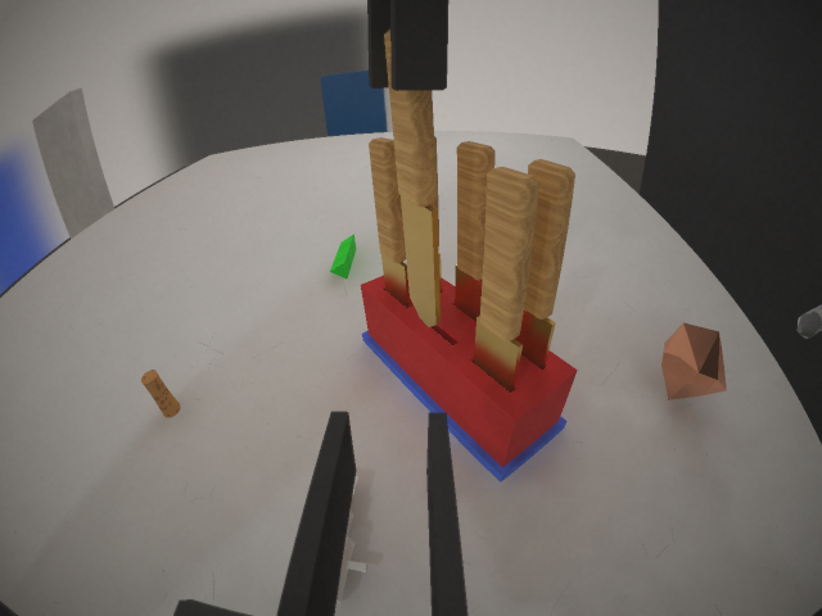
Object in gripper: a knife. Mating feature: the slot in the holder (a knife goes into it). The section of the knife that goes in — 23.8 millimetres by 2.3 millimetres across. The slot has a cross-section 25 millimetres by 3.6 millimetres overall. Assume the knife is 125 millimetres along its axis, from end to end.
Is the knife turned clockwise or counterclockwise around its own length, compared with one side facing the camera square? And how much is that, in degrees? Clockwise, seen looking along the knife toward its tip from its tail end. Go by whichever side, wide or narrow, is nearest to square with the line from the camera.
28° counterclockwise

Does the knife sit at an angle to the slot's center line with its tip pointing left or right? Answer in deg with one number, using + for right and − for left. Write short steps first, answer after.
Tip at [425, 322]
50 mm back along its center line: [419, 227]
If it were straight, that would be at [420, 224]
The difference has a component of 1.2 px left
At about 2.54 px/mm, that's 1.2 / 2.54 = 0.5 mm
Its tail end leans asin(0.5 / 50) = 1° that way, so its tip points right
Answer: 1

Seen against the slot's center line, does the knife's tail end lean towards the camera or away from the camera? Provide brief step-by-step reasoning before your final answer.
If it were straight, the knife would be seen about 51° from end-on
It's seen about 47° from end-on
Its tail end leans 51 - 47 = 4° towards the camera, so its tip points away from the camera
Answer: towards

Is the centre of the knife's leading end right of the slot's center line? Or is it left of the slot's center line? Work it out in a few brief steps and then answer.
Tip at [425, 322], slot at [439, 329]
Gap along the axis ≈ 10.1 mm
Pushed straight in, it lands at [425, 338]
Its miss has a component of 14.0 px left
Scale that way ≈ 2.02 px/mm
Offset = 14.0 / 2.02 = 6.9 mm
Answer: left

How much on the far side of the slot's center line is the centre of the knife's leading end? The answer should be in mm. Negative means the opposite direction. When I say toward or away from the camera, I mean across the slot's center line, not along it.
-6.0

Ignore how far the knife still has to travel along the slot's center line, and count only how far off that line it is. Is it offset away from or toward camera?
Toward

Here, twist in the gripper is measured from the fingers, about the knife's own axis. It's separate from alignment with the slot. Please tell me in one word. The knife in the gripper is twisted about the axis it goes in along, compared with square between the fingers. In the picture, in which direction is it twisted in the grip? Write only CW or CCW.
CCW

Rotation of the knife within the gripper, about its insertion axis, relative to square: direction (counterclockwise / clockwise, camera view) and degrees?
counterclockwise, 5°

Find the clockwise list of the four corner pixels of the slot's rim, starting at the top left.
[422, 319], [427, 316], [458, 341], [452, 344]

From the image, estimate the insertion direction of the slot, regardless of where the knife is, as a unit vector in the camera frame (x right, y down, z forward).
[0.05, 0.79, 0.62]

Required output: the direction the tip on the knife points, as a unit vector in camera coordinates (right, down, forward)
[0.06, 0.74, 0.66]

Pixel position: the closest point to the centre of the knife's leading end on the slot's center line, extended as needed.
[439, 313]
